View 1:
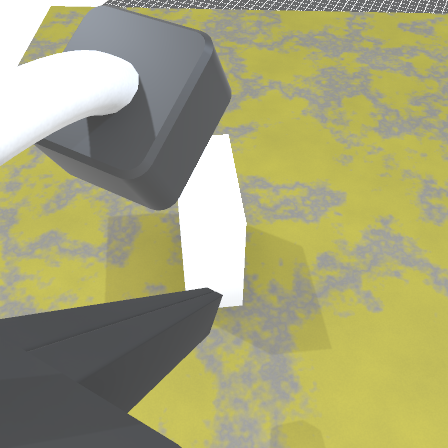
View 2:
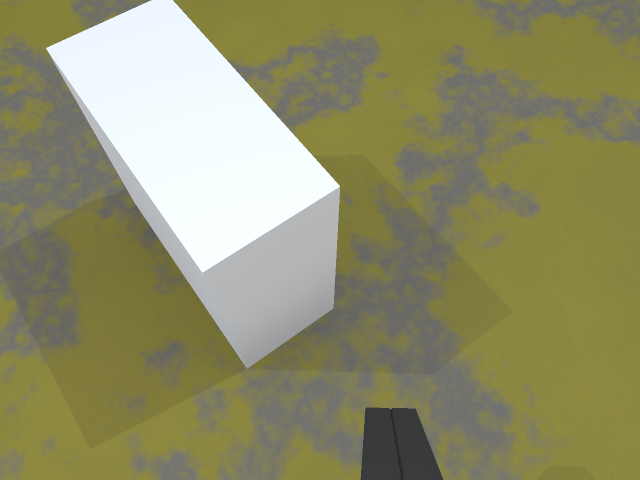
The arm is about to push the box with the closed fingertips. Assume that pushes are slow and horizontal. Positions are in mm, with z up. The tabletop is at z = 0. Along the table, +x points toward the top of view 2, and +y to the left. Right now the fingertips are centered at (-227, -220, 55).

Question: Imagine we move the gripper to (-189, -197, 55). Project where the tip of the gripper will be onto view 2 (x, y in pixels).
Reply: (253, 236)

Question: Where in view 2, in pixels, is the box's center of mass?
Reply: (210, 196)

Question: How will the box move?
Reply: It slides along with almost no turn.
